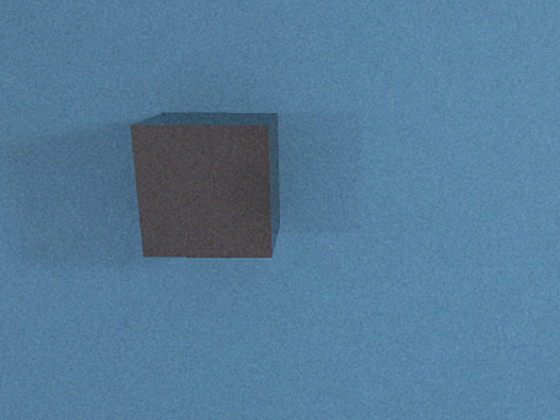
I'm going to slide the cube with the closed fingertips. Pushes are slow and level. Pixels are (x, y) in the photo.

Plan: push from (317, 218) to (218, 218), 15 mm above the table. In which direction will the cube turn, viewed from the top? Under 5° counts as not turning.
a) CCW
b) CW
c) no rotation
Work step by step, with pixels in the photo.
In the photo, it goes mostly left.
The center of mass is at (214, 181). Projected to the push's height, it's at (217, 176).
The push's line passes below the center of mass.
Pushing left, below the center of mass, turns it clockwise.
Answer: b
